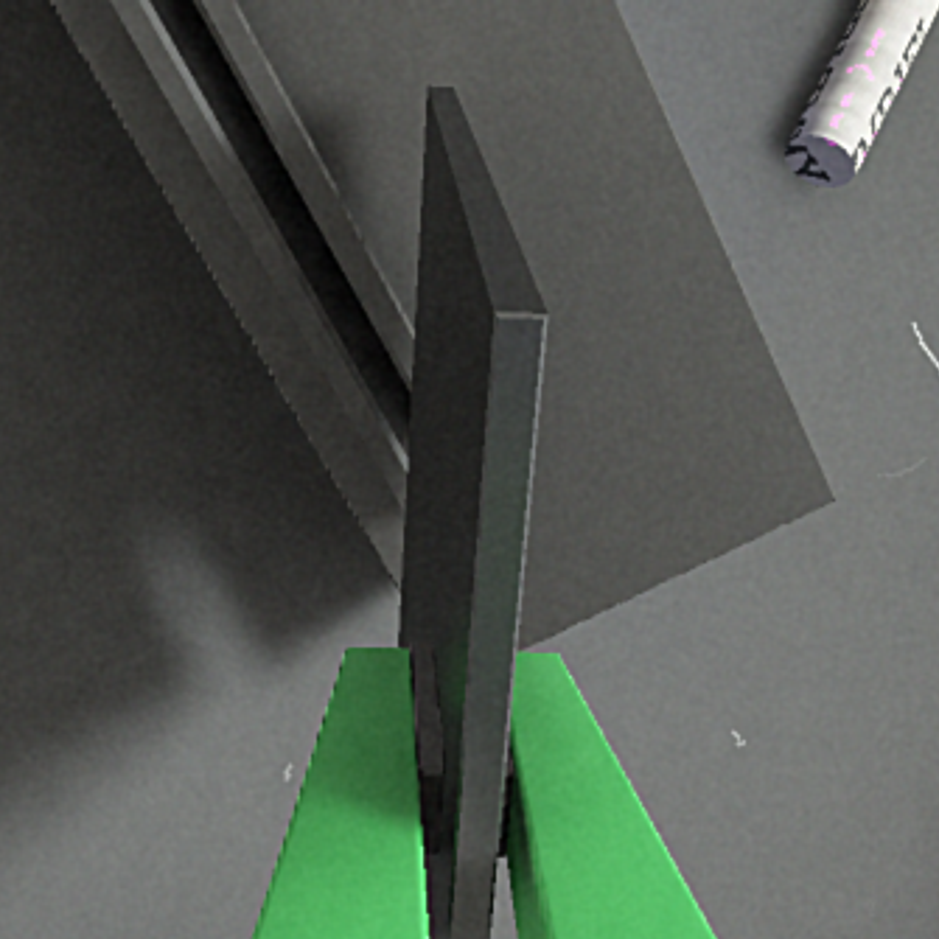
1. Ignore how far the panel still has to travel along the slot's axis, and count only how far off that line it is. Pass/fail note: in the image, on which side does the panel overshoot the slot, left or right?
Right

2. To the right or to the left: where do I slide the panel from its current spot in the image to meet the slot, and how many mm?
To the left, 14 mm

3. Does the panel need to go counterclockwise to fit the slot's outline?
Yes

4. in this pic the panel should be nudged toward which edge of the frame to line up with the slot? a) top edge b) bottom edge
a

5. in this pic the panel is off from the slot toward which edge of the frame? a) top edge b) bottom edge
b

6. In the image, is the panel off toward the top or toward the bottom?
Bottom
